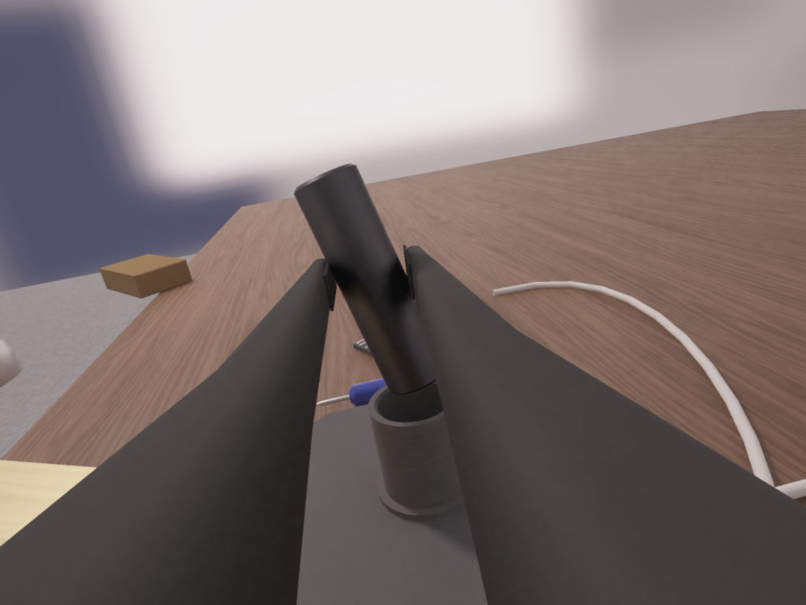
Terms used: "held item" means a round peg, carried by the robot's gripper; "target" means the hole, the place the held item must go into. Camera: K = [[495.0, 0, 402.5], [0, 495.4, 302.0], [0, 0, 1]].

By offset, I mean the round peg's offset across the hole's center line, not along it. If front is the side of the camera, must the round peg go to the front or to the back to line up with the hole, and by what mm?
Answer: To the front, 3.1 mm.
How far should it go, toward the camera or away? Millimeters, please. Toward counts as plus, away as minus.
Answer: +3.1 mm
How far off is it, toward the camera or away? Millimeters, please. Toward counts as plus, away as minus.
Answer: -3.1 mm
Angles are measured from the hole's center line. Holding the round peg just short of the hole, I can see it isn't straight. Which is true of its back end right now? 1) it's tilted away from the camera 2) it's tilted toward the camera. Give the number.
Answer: 1
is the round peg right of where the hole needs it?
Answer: yes
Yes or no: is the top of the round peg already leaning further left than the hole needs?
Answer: yes
